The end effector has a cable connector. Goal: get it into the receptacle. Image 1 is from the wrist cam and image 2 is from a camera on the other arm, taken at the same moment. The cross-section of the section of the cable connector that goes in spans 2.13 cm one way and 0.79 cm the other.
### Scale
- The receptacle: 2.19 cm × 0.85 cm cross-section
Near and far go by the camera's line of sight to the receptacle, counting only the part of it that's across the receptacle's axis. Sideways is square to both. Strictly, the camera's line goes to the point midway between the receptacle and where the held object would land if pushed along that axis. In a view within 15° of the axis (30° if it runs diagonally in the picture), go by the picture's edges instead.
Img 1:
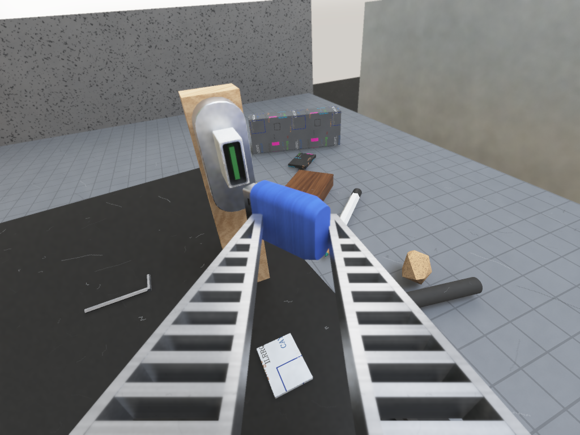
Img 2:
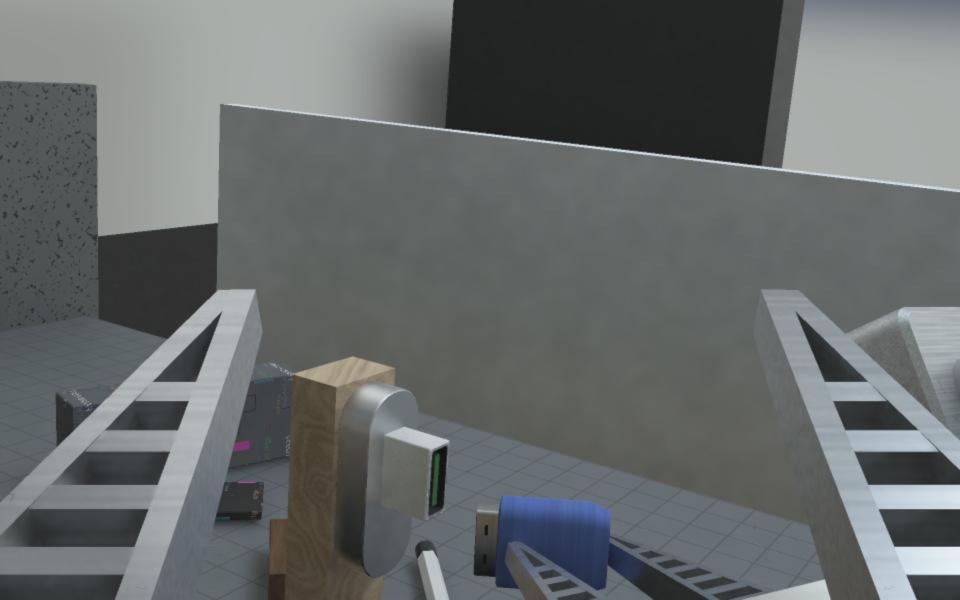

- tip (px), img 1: (251, 205)
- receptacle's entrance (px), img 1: (235, 164)
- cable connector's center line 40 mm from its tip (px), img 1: (320, 232)
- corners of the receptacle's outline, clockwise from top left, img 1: (221, 144), (239, 140), (247, 182), (230, 186)
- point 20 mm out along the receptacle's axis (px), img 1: (245, 181)
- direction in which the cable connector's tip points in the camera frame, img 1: [-0.77, -0.30, 0.56]
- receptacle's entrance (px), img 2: (437, 480)
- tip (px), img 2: (475, 539)
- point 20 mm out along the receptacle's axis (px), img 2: (490, 498)
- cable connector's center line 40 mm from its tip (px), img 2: (603, 549)
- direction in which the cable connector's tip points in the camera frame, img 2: [-1.00, -0.06, 0.06]
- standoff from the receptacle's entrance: 14.9 mm
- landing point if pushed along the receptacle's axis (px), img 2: (437, 525)
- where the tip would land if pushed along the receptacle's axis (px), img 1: (243, 191)
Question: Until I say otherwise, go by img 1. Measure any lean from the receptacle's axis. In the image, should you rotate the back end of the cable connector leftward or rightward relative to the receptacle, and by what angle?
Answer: Leftward, 27°
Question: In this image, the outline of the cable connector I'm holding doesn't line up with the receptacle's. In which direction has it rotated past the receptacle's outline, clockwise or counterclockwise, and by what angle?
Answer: Clockwise, 4°.
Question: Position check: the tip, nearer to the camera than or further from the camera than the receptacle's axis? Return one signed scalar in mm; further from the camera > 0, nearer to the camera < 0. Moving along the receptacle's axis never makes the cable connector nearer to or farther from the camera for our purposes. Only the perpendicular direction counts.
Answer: 15.4
